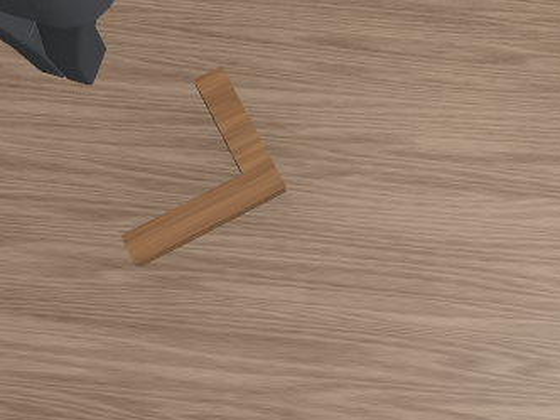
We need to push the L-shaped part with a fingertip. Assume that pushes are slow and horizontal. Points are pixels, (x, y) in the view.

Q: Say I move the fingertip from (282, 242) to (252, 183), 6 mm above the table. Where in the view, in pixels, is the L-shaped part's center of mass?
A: (216, 176)

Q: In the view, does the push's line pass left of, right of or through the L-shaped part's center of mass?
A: Right of it

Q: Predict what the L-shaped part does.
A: It slides, and turns counterclockwise by about 20° (seen from above).
